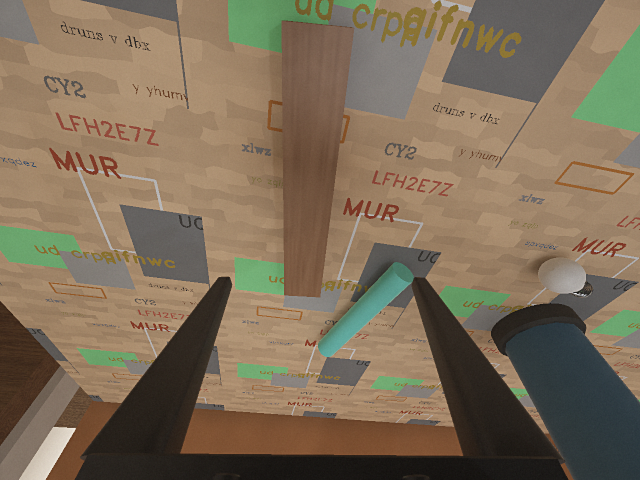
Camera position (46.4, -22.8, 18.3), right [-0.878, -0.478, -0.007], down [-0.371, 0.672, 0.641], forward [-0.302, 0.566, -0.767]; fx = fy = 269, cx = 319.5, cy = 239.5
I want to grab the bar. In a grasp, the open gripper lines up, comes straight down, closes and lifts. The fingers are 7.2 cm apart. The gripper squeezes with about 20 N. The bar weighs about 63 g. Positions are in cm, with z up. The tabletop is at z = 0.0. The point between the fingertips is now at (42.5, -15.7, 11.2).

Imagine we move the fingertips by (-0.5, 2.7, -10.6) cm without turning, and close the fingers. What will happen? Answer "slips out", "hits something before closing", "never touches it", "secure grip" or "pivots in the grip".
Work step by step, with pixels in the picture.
Open fingertips: (264, 198) and (358, 198)
Their height above the table: 0.5 cm
Way in: clear.
The fingers overlap it by 0.9 cm from their tips.
Width at the pads: 3.6 cm
Once gripped, the pads press on it about 5° from head-on.
Weight: about 63 g
Center of mass: (307, 201), 0.2 cm horizontally from the middle of where it's gripped
The pads can hold that.
Answer: secure grip
